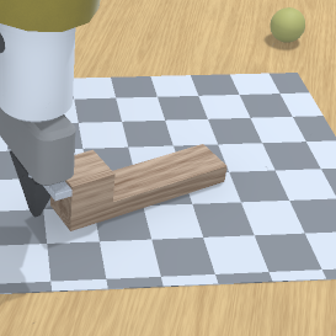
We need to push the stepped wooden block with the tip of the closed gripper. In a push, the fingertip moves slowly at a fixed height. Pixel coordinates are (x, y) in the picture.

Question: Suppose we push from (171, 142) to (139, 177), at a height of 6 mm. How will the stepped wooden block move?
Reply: It slides, and turns clockwise by about 10° (seen from above).
